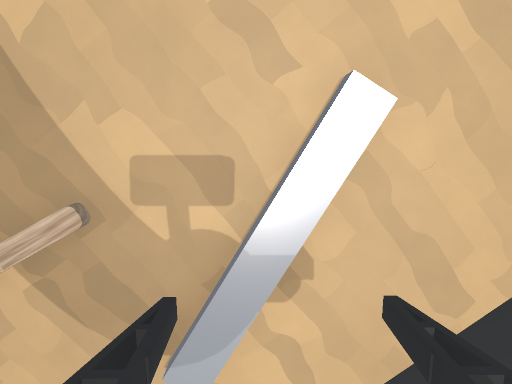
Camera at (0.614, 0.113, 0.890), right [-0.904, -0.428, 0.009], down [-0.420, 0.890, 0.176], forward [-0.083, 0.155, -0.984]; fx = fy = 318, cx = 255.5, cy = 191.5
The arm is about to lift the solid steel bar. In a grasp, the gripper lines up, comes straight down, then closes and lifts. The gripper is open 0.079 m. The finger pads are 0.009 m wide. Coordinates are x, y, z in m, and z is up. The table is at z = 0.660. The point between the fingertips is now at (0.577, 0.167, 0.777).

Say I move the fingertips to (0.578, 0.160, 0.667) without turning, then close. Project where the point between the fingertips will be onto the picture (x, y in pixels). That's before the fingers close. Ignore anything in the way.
(270, 216)

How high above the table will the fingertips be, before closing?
0.007 m

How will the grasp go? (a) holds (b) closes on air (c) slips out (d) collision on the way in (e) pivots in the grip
e

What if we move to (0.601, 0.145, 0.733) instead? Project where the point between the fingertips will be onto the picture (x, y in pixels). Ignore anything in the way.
(249, 204)
